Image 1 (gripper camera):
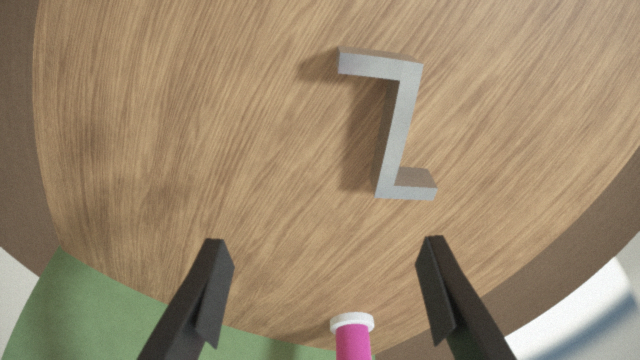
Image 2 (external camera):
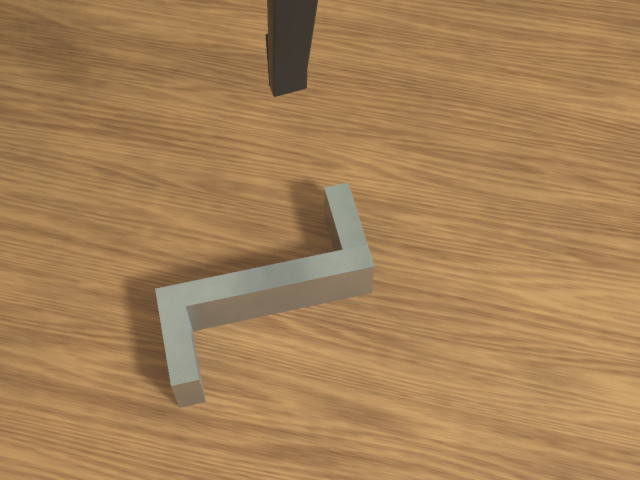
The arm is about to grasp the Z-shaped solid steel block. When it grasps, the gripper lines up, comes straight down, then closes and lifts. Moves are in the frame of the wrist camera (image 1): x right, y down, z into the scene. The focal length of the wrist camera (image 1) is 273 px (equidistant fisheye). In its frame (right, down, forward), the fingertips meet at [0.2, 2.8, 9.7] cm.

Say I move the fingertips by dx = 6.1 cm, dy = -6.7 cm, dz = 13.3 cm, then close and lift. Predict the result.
It's held firmly, and lifts cleanly.

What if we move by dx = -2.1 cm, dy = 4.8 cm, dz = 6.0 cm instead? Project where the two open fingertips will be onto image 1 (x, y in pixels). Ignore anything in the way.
[233, 298] and [347, 301]
